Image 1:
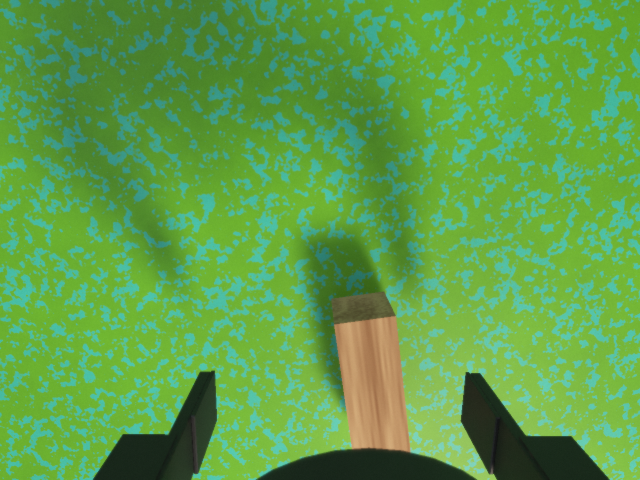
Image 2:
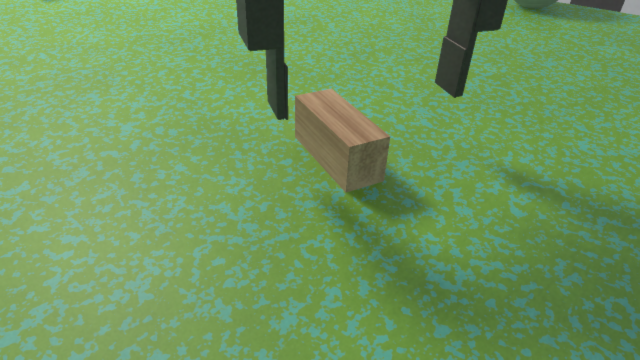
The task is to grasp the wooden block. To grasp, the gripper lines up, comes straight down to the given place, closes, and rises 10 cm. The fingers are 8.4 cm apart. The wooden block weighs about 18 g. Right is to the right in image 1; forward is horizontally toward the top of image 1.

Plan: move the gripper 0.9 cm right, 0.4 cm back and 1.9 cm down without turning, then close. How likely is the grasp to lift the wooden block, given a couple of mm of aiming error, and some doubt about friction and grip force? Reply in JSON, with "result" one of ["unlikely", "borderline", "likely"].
{"result": "likely"}

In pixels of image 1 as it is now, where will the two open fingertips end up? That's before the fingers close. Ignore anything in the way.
[250, 376] and [467, 378]

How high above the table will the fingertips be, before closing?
1.4 cm

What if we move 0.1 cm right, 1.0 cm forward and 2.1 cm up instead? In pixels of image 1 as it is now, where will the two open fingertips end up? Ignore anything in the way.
[199, 407] and [492, 408]

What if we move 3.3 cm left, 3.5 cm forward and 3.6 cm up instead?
[33, 351] and [387, 354]

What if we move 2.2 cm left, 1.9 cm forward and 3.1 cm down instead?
[176, 309] and [386, 311]
